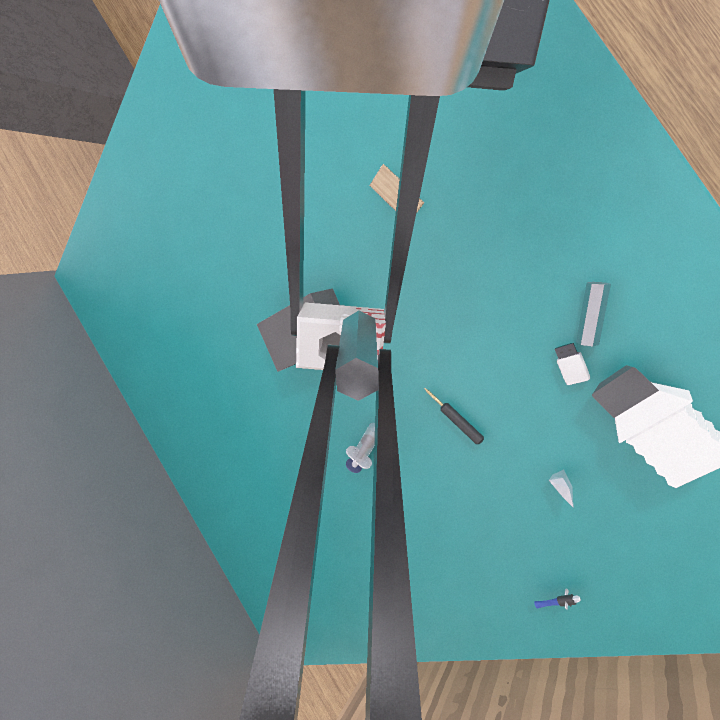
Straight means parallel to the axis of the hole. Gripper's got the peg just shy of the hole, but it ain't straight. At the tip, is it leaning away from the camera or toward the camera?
Toward

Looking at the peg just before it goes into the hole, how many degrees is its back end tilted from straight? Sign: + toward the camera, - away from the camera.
-2°

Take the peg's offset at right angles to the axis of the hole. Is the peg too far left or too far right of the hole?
right

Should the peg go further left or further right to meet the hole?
left

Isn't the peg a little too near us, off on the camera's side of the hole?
Yes

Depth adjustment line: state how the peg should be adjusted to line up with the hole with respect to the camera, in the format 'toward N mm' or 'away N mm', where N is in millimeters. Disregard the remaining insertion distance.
away 14 mm

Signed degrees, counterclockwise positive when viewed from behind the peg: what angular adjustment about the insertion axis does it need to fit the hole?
-7

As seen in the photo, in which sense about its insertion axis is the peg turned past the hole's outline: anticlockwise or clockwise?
anticlockwise
